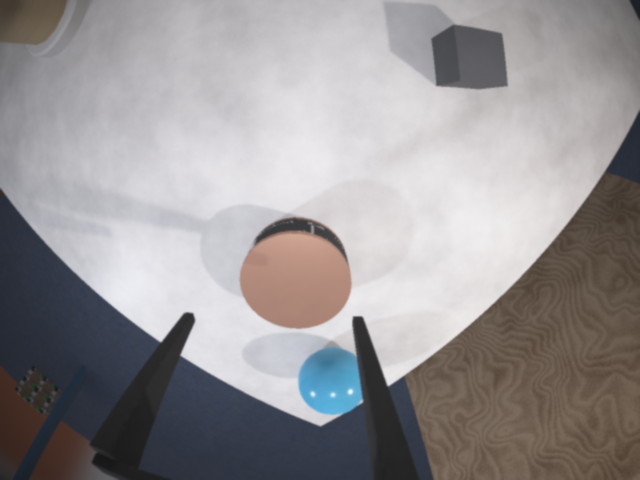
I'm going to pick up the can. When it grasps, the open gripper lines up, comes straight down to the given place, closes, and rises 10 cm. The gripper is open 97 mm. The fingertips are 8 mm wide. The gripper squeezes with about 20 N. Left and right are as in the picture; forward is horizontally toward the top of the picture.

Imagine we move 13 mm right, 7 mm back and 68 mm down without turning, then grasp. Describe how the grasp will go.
It's held firmly, and lifts cleanly.

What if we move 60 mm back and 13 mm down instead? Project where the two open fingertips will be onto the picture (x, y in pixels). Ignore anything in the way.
(219, 365) and (344, 369)

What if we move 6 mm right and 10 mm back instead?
(207, 329) and (361, 331)
